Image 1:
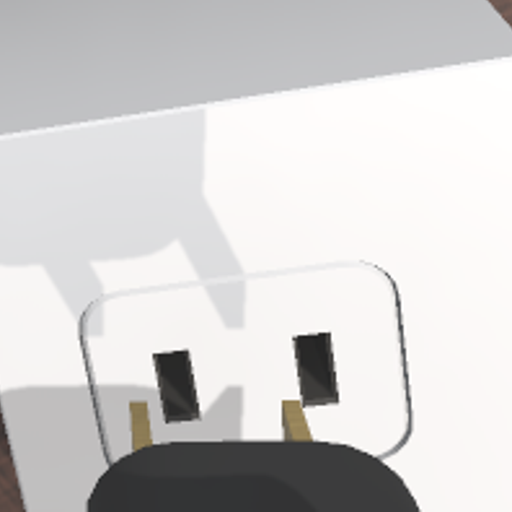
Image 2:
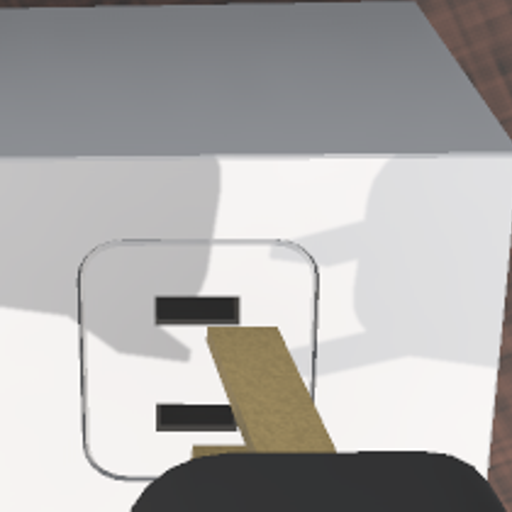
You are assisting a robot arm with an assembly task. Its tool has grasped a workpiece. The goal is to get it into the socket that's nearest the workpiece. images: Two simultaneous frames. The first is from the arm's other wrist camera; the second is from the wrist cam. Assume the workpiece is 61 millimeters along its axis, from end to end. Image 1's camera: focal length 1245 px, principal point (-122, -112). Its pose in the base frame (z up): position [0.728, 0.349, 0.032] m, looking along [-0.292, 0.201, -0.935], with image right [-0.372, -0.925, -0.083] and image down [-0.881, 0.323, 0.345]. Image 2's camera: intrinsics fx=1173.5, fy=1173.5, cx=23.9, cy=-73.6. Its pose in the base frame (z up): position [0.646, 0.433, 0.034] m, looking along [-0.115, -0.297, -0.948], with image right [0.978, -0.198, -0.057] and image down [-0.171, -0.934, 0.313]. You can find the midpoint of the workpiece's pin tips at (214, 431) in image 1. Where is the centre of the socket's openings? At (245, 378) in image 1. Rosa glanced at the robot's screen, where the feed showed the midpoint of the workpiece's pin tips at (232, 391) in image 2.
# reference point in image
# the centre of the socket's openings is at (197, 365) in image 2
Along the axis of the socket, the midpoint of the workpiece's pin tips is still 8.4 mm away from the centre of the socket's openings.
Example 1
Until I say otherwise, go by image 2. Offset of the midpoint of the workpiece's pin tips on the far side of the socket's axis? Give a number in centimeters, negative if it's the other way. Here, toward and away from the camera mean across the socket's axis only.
-0.36

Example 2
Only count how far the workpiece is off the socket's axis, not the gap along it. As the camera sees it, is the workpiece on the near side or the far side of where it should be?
the near side

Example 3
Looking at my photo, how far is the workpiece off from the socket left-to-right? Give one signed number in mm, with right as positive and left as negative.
+2.9 mm

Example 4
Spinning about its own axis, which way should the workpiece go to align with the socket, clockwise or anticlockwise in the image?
It should go anticlockwise.

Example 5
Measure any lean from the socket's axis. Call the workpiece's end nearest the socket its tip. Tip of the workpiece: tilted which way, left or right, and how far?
8° to the left

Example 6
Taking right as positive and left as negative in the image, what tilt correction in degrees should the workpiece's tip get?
8°
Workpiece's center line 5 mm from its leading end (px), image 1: (222, 469)
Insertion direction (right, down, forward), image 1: [0.08, -0.35, 0.93]
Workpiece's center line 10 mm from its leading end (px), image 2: (263, 472)
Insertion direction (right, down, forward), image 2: [0.06, -0.31, 0.95]
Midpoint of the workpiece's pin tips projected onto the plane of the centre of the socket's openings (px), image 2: (222, 331)
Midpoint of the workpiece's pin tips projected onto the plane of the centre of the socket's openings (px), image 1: (199, 362)
